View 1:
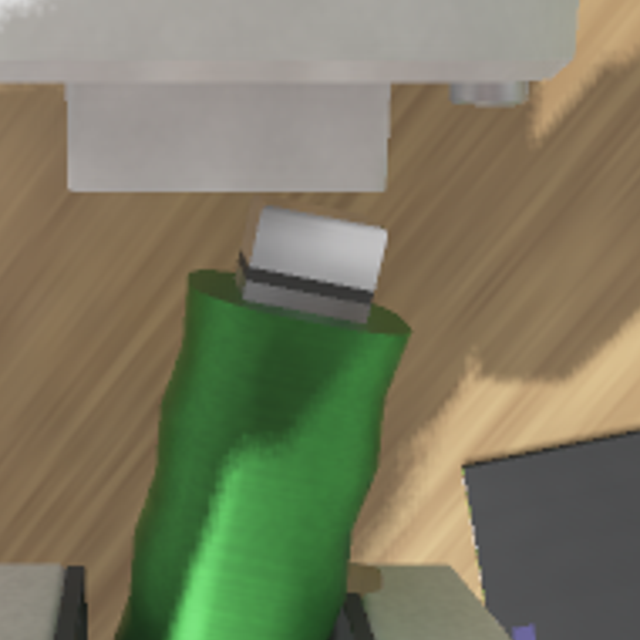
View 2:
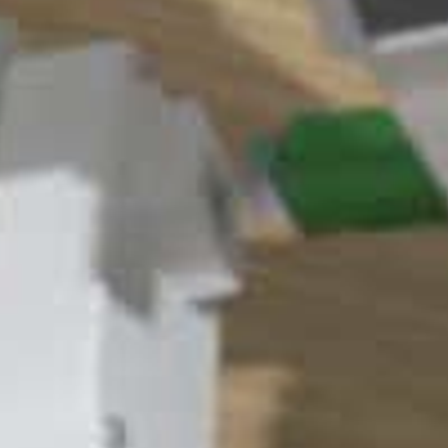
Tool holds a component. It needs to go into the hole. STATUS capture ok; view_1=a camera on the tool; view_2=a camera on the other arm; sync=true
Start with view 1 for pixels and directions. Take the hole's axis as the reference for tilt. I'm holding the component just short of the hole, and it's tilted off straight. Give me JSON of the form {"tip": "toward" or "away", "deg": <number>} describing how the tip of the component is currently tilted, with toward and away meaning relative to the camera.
{"tip": "away", "deg": 3}
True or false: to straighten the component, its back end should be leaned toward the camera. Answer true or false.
false
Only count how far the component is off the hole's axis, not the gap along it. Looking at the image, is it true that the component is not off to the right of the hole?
No
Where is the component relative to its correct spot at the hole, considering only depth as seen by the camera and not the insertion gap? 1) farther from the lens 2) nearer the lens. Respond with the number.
1
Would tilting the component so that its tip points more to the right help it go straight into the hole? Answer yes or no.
no
